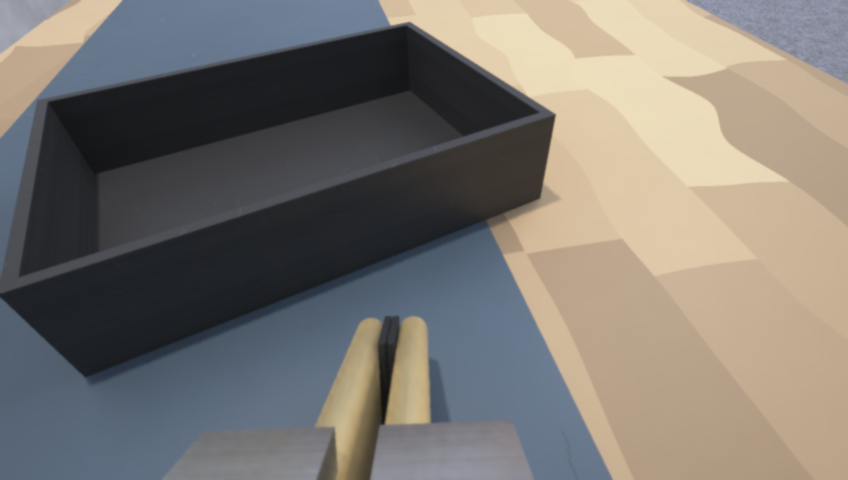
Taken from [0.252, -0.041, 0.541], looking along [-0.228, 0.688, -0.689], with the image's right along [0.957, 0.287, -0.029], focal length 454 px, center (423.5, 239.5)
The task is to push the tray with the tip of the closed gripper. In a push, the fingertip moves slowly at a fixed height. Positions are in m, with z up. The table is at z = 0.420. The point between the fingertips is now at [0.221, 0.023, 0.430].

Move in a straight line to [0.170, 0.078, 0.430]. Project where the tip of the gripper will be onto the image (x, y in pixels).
[317, 206]

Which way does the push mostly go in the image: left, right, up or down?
up

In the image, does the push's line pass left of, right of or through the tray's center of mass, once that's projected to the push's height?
Through it

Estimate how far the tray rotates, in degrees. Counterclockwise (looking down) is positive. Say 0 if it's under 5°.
0

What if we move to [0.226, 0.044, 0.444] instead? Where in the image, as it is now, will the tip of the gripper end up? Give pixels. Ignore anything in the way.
[431, 271]

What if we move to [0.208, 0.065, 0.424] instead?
[400, 258]

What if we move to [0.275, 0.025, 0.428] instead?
[591, 399]

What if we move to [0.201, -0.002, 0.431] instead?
[286, 417]
